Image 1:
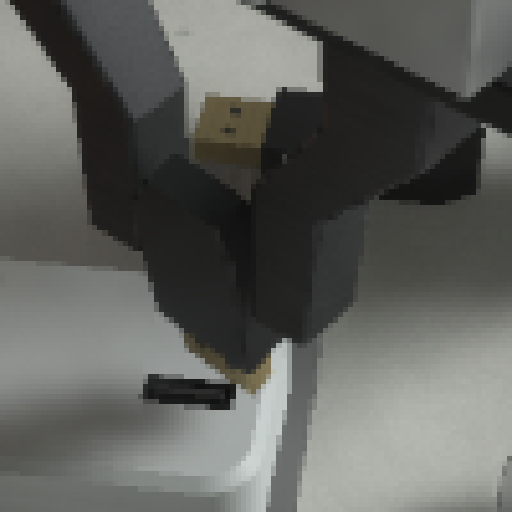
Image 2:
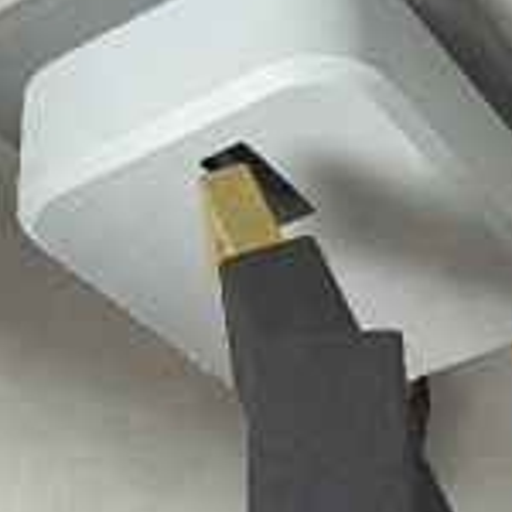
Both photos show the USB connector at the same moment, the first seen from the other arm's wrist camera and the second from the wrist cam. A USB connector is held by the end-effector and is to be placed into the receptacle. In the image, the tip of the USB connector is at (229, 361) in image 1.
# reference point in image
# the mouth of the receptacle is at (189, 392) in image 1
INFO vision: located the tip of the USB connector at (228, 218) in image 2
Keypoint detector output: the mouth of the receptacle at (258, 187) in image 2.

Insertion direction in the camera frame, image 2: [-0.06, -0.84, 0.53]
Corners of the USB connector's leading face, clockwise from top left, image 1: (206, 325), (274, 373), (253, 397), (185, 348)
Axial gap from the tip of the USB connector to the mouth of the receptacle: 0.74 cm
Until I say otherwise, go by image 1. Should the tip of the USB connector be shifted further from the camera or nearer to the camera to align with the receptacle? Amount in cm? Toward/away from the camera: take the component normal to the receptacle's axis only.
Further, 0.14 cm
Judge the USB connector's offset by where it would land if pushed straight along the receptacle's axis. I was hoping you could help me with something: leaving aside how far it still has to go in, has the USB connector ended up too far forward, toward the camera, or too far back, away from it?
forward
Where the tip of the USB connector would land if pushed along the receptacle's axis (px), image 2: (226, 153)
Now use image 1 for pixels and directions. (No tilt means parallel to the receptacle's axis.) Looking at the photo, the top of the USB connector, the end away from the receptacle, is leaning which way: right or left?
left
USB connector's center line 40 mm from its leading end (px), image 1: (201, 220)
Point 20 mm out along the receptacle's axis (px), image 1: (185, 289)
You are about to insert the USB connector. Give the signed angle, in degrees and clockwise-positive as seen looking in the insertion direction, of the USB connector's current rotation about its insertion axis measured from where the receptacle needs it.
+31°
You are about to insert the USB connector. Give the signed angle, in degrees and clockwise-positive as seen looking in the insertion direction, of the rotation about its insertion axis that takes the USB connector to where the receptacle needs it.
-31°
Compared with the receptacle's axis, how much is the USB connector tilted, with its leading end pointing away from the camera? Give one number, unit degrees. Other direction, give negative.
18
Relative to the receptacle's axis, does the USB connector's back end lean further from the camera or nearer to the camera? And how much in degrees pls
Nearer, 18°
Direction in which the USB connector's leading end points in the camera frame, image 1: [0.05, 0.48, 0.87]
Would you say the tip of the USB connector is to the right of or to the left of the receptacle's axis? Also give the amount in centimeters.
Right, 0.56 cm
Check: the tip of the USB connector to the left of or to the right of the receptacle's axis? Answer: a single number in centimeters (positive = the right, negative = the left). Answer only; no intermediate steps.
0.56
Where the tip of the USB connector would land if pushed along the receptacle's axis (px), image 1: (230, 398)
